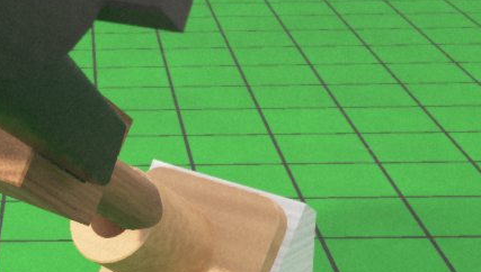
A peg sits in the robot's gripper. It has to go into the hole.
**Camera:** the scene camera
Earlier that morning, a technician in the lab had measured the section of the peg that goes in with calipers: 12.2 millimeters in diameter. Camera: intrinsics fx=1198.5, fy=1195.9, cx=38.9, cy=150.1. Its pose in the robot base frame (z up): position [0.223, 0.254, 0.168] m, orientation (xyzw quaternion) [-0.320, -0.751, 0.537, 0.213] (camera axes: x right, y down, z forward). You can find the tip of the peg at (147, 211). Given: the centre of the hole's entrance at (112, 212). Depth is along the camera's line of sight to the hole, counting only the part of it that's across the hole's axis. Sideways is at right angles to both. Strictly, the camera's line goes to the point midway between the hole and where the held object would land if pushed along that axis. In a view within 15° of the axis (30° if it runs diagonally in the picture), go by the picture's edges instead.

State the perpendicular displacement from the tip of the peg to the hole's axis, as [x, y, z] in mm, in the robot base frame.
[1.6, -9.9, -2.2]
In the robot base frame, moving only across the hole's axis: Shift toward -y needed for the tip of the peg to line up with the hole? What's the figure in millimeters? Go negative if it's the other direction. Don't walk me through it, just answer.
9.9
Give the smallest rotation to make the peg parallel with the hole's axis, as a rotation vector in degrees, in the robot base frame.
[6, -1, -8]
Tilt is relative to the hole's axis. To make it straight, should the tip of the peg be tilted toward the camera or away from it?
The tip should be tilted 10° toward the camera.
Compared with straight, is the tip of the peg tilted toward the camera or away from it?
The tip is tilted 10° away from the camera.
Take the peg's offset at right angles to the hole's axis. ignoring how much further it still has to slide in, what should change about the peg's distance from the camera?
make it farther
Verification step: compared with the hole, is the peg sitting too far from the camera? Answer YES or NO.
NO
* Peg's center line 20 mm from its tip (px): (112, 188)
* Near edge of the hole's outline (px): (130, 224)
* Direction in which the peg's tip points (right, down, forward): [0.45, 0.29, 0.84]
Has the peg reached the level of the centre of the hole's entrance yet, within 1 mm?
Yes
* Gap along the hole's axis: 0.8 mm
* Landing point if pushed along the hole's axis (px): (149, 213)
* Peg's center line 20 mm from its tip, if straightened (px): (99, 182)
